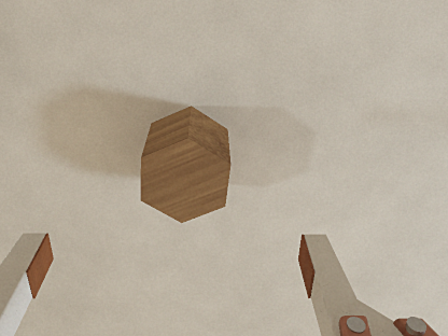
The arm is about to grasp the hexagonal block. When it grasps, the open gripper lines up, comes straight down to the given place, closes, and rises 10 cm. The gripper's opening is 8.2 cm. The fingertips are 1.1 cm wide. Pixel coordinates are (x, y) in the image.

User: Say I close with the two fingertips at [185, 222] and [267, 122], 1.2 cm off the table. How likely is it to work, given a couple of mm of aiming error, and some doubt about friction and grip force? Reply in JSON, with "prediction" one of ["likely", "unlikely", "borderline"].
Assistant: {"prediction": "unlikely"}
